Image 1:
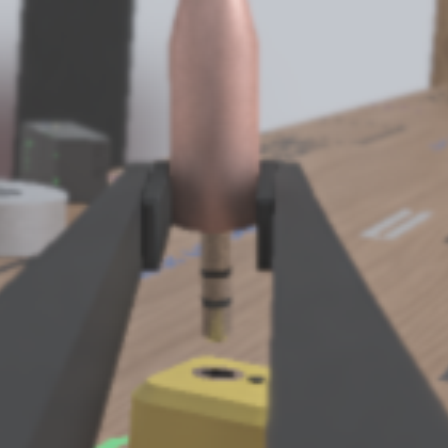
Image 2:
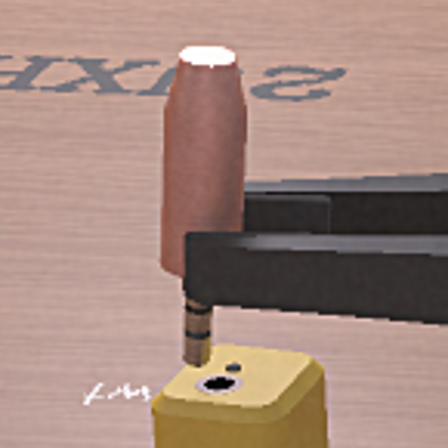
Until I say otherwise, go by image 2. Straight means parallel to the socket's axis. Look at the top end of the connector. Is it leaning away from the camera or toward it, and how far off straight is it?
Toward the camera, 4 degrees
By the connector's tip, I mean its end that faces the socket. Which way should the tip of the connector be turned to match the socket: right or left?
Right
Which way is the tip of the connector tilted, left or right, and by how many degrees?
Left, 6 degrees
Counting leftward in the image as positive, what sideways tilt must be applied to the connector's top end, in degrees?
6°
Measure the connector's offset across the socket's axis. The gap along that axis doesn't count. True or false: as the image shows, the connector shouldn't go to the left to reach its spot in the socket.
True
